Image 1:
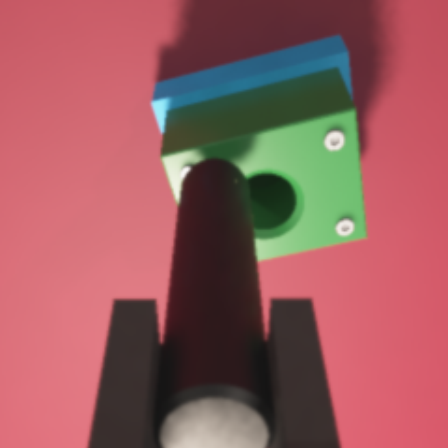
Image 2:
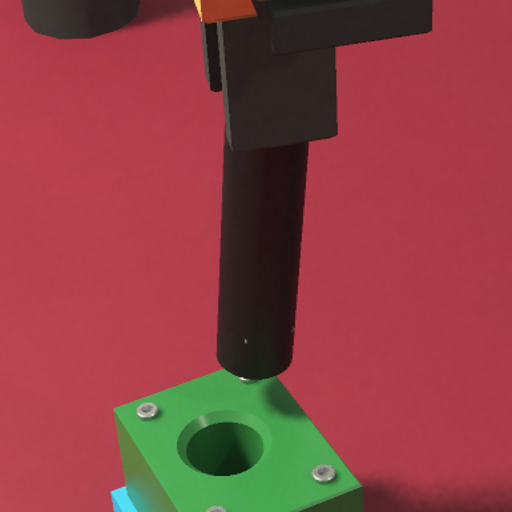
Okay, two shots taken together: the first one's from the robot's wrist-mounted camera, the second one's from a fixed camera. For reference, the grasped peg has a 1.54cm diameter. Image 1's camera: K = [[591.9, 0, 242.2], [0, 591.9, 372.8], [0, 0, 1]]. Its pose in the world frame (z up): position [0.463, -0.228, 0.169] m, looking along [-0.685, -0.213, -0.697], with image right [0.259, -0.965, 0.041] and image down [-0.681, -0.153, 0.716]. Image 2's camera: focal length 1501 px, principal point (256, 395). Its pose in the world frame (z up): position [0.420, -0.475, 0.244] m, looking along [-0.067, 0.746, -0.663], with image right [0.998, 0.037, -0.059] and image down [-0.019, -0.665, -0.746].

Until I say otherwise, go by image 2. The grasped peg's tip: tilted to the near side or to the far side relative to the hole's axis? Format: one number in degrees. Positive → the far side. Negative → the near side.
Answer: -1

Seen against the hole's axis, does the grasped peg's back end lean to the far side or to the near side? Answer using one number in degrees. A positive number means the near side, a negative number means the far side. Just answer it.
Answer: -1

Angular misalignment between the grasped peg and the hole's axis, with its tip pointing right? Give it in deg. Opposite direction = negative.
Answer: -6

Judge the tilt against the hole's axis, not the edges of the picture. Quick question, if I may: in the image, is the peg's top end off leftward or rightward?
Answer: It is off 6° rightward.

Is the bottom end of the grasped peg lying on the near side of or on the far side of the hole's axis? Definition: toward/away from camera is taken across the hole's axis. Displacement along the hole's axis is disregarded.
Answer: Far side

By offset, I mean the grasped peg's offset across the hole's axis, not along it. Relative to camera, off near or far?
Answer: Far

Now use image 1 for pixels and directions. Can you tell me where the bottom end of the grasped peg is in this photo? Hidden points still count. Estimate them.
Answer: (214, 190)

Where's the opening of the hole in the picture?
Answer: (265, 206)

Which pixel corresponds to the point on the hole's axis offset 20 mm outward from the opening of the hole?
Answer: (271, 253)

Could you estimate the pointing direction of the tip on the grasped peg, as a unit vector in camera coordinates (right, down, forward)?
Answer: [-0.04, -0.64, 0.77]

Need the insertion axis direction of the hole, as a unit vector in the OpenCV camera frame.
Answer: [-0.04, -0.72, 0.70]

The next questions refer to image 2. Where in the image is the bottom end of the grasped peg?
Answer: (254, 359)

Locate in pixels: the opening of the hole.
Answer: (224, 442)

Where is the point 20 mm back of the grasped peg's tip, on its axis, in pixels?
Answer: (258, 278)

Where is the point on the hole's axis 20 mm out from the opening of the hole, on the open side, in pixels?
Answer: (216, 366)

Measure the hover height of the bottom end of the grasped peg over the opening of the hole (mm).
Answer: 9.4 mm

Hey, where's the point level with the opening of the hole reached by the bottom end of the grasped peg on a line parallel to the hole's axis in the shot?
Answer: (256, 394)

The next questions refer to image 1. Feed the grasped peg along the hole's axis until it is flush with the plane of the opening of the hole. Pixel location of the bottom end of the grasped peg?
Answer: (214, 170)
